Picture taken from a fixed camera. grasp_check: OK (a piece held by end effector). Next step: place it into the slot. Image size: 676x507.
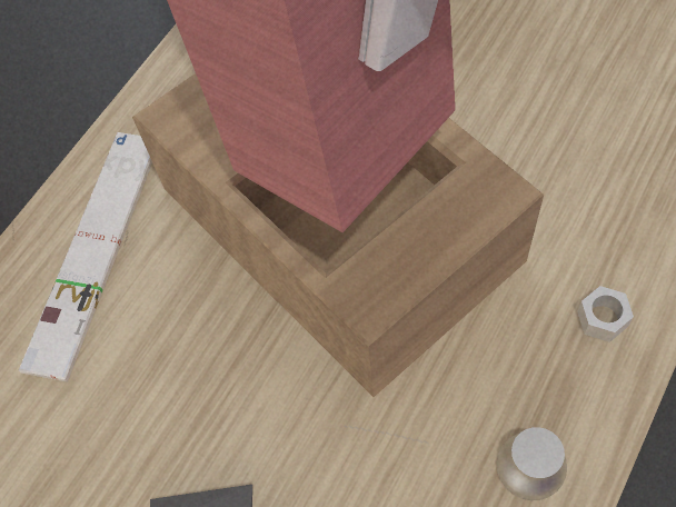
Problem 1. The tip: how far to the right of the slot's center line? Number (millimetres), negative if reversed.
0.9
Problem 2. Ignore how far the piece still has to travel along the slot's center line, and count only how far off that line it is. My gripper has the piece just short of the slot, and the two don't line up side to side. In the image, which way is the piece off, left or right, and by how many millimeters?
Right, 0.9 mm
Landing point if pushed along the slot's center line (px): (349, 175)
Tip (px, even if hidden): (345, 142)
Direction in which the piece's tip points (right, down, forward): [0.11, 0.50, 0.86]
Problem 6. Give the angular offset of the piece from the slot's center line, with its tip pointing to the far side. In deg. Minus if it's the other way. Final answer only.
-6
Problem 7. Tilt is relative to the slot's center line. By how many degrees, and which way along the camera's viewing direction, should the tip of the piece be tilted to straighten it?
6° away from the camera
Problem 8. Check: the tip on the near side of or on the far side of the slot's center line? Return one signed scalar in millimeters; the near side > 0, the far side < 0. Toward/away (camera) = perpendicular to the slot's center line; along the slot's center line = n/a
1.1
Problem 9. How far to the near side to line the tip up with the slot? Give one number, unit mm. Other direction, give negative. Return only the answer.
-1.1
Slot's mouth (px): (345, 172)
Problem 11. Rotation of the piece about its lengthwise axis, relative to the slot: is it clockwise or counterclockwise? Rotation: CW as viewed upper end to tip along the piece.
Counterclockwise
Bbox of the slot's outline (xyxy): [233, 85, 457, 270]
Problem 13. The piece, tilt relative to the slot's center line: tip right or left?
Right
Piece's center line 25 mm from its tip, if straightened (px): (340, 87)
